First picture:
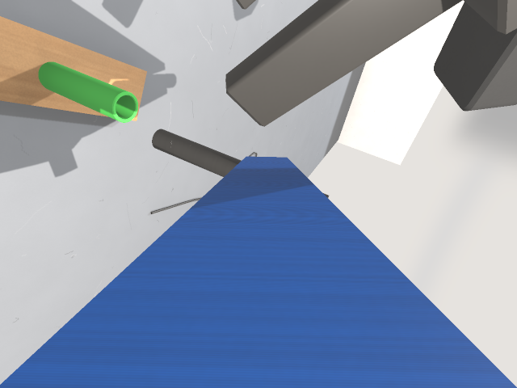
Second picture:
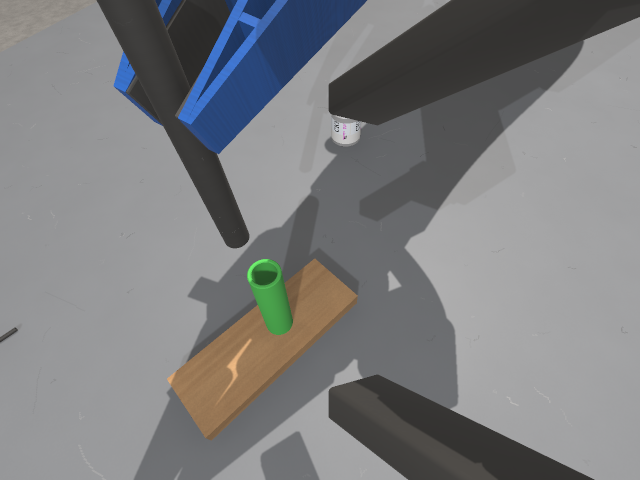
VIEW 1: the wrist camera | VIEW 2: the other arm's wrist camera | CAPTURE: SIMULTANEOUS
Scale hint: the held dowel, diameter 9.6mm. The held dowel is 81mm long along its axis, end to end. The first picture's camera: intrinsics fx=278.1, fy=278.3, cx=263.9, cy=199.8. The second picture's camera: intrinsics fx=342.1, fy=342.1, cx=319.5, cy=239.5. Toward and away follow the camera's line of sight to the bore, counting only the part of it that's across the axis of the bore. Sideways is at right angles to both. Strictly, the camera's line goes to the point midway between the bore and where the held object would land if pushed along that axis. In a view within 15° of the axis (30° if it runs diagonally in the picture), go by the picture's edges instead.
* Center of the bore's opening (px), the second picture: [264, 273]
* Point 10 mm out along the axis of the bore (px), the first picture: [142, 114]
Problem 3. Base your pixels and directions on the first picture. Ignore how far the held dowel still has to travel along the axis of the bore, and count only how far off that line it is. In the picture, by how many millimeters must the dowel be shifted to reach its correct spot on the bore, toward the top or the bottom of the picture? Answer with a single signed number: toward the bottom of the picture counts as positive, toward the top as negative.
-7.2 mm
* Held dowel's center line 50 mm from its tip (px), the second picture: [186, 129]
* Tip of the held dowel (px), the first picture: [159, 139]
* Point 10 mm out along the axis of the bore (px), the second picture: [260, 260]
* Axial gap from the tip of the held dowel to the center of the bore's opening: 0.0201 m
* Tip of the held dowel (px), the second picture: [236, 237]
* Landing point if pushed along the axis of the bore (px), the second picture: [247, 265]
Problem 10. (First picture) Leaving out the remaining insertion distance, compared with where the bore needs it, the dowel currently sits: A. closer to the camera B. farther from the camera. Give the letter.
B
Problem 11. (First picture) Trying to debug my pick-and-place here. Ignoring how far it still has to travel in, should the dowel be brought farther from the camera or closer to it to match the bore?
Closer
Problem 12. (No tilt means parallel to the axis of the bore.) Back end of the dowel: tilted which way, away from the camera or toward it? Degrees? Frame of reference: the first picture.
Away from the camera, 3°
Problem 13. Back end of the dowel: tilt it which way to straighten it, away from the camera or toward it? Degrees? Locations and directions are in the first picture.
Toward the camera, 3°
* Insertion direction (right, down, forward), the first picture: [-0.87, -0.40, 0.28]
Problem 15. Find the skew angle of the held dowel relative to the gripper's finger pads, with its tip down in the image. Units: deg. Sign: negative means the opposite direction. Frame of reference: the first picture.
-11
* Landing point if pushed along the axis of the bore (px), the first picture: [127, 124]
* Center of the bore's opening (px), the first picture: [126, 107]
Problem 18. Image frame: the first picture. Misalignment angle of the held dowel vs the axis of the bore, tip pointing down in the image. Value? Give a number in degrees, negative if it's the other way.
+2
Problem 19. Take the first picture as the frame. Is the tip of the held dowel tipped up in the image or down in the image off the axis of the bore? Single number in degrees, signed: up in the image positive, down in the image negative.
-2
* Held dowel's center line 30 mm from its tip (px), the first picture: [214, 161]
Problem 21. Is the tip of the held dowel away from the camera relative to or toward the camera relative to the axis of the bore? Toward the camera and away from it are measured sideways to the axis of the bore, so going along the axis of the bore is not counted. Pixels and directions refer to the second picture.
Away
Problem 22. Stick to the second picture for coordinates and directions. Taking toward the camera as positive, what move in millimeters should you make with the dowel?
6.3 mm
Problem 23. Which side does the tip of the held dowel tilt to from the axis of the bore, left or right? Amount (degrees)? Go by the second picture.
Right, 2 deg
